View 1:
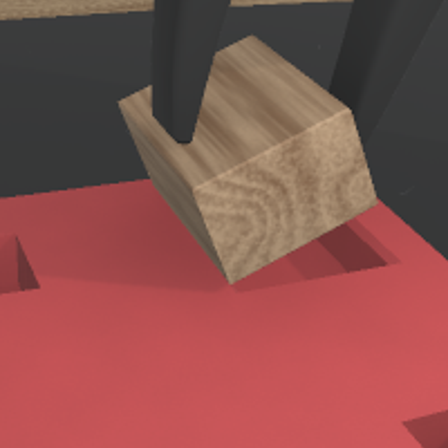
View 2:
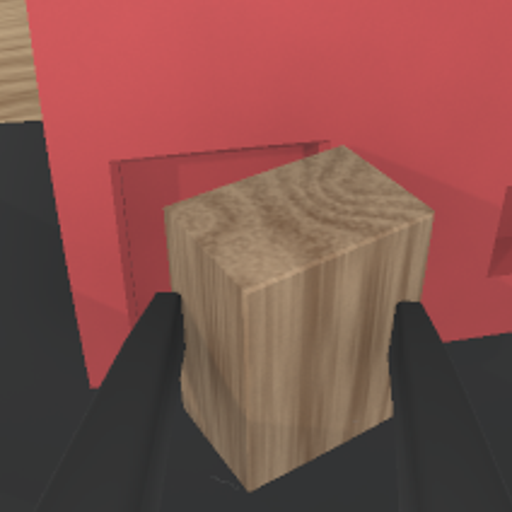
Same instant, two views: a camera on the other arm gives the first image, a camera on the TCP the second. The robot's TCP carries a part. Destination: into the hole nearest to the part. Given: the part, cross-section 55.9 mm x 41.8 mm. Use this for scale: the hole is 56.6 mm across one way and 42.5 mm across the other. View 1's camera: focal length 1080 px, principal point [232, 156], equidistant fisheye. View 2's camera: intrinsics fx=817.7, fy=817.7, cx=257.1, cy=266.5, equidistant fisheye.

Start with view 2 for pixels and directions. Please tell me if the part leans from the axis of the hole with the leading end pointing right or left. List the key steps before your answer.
Leading end at [257, 281]
20 mm back along its center line: [310, 335]
If it were straight, that would be at [275, 345]
The difference has a component of 36.8 px right
At about 4.99 px/mm, that's 36.8 / 4.99 = 7.4 mm
Its tail end leans asin(7.4 / 20) = 22° that way, so its leading end points left
Answer: left

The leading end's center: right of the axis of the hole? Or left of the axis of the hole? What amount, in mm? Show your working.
Leading end at [257, 281], hole at [224, 264]
Gap along the axis ≈ 10.4 mm
Pushed straight in, it lands at [249, 252]
Its miss has a component of 27.2 px right
Scale that way ≈ 4.4 px/mm
Offset = 27.2 / 4.4 = 6.2 mm
Answer: right, 6.2 mm

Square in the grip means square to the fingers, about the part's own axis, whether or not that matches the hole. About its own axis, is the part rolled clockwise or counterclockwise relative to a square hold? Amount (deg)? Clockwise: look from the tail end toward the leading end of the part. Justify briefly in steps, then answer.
Across its leading end, its midline runs from [175, 315] to [333, 250]
Square in the fingers, that would run from [175, 314] to [332, 251]
So it's rolled about 1° counterclockwise
Answer: counterclockwise, 1°
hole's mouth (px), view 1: [272, 223]
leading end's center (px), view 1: [259, 195]
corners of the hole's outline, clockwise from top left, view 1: [164, 188], [298, 170], [391, 260], [240, 287]
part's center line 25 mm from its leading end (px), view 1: [230, 118]
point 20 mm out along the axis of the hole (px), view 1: [277, 156]
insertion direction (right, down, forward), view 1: [-0.05, 0.91, 0.41]
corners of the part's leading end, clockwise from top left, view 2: [165, 207], [339, 147], [327, 337], [184, 402]
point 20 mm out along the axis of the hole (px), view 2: [238, 323]
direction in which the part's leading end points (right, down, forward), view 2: [-0.54, -0.53, 0.66]
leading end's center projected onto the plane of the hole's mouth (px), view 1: [256, 230]
